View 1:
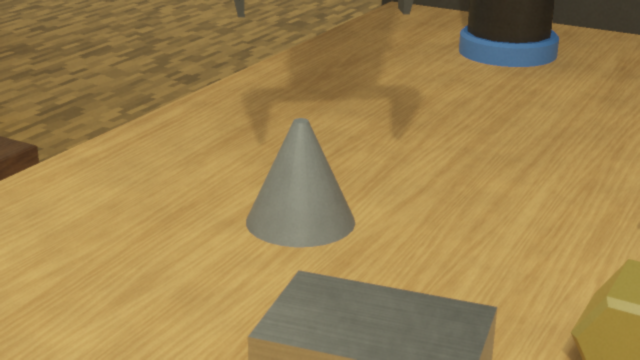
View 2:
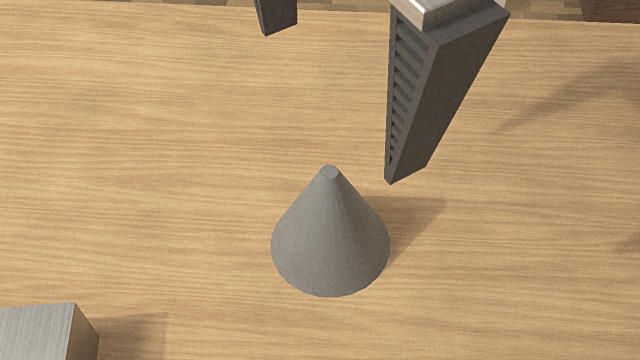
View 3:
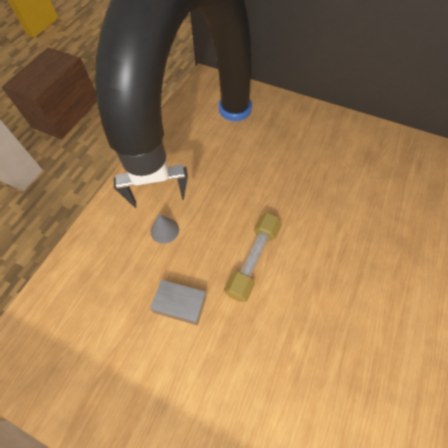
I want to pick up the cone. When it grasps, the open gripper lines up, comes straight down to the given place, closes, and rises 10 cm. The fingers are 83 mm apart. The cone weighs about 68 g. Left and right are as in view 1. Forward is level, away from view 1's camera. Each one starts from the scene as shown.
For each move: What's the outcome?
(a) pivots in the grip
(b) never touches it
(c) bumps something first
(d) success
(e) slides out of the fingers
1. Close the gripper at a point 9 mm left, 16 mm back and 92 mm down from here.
e
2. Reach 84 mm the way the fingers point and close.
d
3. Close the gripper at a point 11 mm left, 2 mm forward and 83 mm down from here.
d
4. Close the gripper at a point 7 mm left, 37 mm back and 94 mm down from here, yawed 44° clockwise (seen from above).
b
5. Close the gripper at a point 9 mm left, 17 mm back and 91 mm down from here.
e
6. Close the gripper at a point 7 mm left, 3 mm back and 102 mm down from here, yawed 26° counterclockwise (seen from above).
d
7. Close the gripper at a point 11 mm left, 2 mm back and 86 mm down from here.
d
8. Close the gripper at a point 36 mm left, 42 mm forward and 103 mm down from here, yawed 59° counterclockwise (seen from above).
b
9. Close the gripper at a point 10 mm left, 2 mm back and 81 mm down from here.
d
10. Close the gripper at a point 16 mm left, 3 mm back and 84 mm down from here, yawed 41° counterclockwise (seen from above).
d
